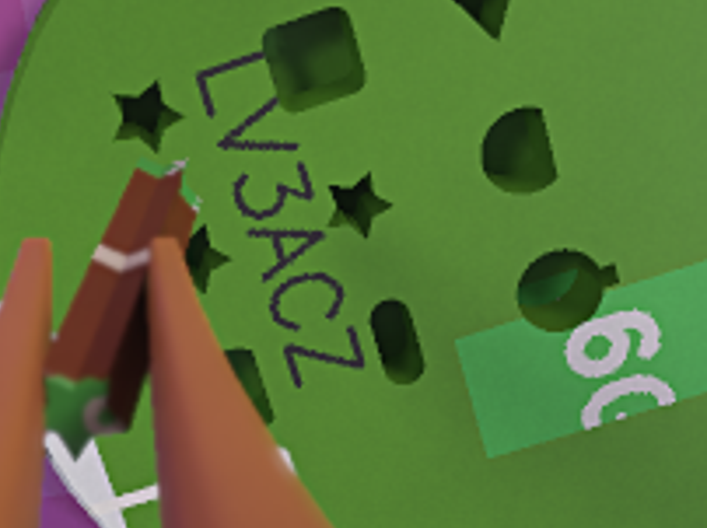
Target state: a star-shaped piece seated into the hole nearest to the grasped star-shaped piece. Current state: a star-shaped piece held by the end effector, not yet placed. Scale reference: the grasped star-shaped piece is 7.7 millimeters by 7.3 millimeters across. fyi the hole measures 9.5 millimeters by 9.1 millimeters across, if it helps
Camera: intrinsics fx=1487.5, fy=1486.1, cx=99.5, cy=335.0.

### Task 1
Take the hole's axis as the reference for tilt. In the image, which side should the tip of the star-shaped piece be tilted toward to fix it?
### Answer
Left
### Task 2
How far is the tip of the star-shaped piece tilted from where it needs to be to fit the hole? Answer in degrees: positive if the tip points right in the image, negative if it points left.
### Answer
+9°
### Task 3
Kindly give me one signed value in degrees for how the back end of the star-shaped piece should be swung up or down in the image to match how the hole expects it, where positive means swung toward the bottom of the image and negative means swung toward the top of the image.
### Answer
-3°
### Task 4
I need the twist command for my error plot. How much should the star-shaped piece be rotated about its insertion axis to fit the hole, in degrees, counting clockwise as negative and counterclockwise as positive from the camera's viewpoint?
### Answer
19°
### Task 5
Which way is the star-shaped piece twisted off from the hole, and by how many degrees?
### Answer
Clockwise, 19°
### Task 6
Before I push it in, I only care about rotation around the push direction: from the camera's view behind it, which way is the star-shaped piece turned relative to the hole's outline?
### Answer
Clockwise
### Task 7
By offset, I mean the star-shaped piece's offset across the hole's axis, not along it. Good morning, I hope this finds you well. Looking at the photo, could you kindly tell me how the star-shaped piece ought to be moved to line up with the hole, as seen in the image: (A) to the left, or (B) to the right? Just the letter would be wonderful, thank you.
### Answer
A
